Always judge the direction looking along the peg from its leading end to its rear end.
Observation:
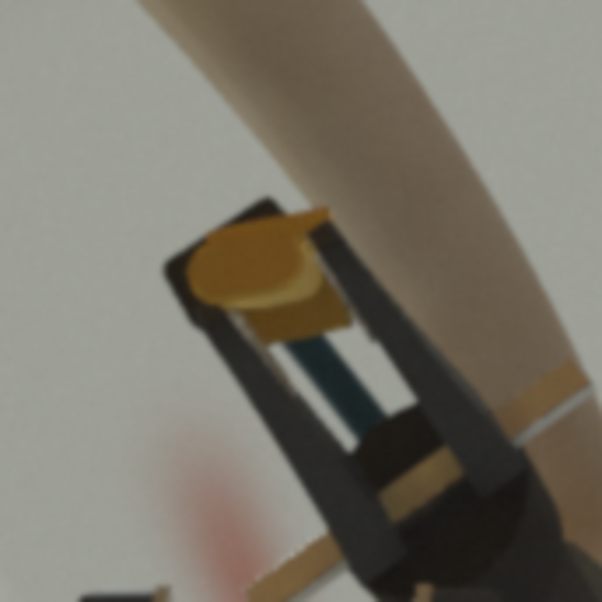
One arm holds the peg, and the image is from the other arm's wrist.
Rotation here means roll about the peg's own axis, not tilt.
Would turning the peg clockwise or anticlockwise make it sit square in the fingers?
anticlockwise
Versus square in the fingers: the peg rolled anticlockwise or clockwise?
clockwise
